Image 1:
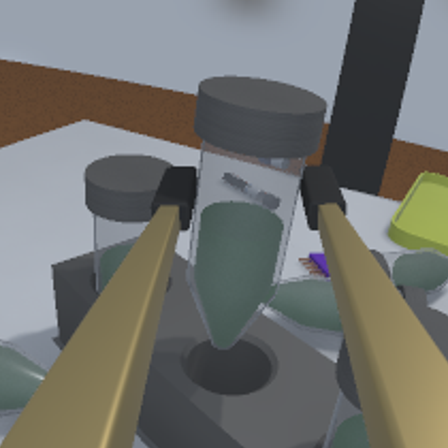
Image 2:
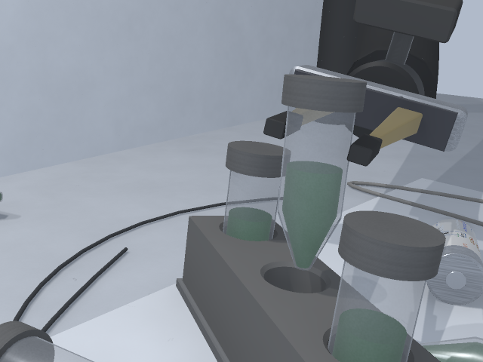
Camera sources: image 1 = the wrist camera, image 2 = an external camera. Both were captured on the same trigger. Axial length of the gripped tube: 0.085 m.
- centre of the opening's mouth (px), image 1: (229, 360)
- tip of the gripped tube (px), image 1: (222, 343)
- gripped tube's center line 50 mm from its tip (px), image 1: (243, 211)
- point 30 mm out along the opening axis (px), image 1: (237, 289)
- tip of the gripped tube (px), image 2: (302, 267)
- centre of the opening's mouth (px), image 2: (295, 276)
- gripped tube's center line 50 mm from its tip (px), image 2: (315, 160)
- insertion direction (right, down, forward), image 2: [-0.12, 0.95, 0.27]
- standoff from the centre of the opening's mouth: 6 mm
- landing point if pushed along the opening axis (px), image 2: (300, 279)
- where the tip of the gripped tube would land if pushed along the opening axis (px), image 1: (221, 356)
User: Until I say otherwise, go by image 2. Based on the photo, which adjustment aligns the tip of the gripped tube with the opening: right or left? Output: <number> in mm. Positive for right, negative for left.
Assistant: -3
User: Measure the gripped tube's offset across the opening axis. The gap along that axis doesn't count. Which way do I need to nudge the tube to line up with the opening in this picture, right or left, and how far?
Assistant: Left, 3 mm
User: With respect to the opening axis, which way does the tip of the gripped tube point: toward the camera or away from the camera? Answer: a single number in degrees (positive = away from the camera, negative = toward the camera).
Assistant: -0.4
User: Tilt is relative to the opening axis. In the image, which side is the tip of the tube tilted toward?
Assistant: Right
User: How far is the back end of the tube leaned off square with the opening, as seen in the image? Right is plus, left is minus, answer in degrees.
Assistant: -2.6°
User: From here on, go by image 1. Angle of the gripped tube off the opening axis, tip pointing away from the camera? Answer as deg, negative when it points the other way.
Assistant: -0.3
